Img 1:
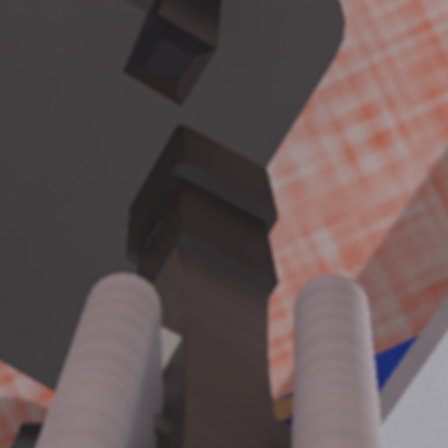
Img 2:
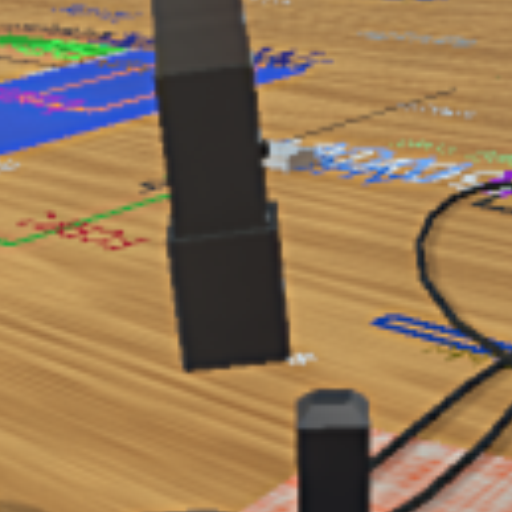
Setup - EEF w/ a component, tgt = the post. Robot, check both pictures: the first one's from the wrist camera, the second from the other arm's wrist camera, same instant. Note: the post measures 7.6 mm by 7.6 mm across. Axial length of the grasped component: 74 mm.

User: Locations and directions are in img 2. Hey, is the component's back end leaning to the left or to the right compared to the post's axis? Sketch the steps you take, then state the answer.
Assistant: Leading end at (237, 348)
30 mm back along its center line: (204, 70)
If it were straight, that would be at (222, 68)
The difference has a component of 17.9 px to the left
At about 9.95 px/mm, that's 17.9 / 9.95 = 1.8 mm
Its back end leans asin(1.8 / 30) = 3° that way, so its leading end points to the right
So: Left
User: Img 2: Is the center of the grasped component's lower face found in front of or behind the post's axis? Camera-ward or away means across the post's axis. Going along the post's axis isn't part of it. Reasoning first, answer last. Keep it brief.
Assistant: Leading end at (237, 348), post at (331, 396)
Gap along the axis ≈ 1.9 mm
Pushed straight on, it lands at (238, 365)
Its miss has a component of 36.1 px away from the viewer
Scale that way ≈ 3.51 px/mm
Offset = 36.1 / 3.51 = 10.3 mm
So: Behind
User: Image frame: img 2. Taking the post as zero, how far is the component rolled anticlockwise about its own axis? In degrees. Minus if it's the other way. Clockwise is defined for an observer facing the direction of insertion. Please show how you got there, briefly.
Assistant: Across its leading end, its midline runs from (184, 354) to (290, 342)
Matched to the post, that would run from (184, 354) to (290, 343)
So it's rolled about 1° anticlockwise
So: +1
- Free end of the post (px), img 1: (169, 63)
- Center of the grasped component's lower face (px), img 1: (199, 191)
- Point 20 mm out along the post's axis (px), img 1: (158, 103)
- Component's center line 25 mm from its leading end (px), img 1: (205, 274)
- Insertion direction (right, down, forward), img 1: [-0.01, -0.11, 0.99]
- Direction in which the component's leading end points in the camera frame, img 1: [-0.06, -0.14, 0.99]
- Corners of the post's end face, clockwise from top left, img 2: (311, 390), (351, 388), (352, 403), (312, 405)
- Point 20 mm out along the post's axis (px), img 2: (327, 206)
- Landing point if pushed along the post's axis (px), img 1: (199, 186)
